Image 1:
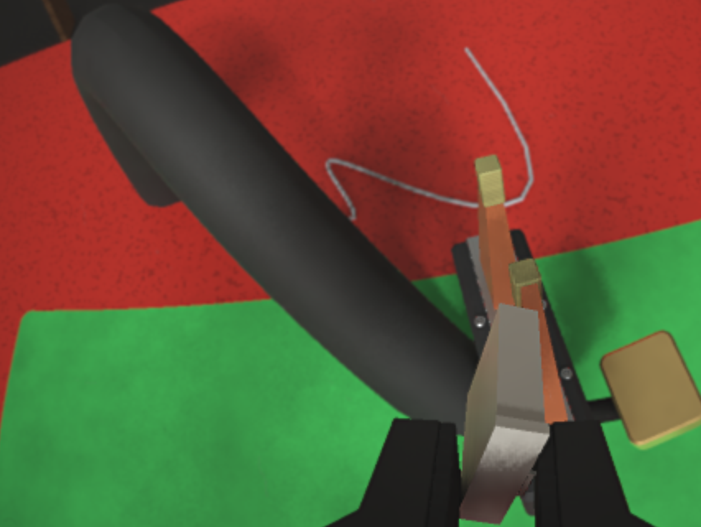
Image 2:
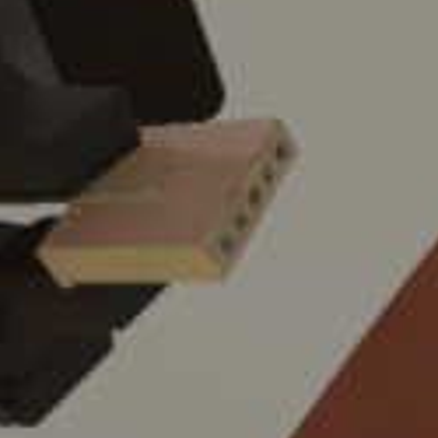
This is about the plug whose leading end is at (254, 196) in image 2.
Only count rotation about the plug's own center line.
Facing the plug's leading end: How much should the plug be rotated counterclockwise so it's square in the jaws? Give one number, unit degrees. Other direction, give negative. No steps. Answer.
-15

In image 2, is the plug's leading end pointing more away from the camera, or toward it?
Toward

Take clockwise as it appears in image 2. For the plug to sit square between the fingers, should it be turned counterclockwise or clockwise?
Clockwise

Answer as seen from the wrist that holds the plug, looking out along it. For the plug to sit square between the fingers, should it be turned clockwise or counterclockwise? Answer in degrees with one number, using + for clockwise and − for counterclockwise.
-15
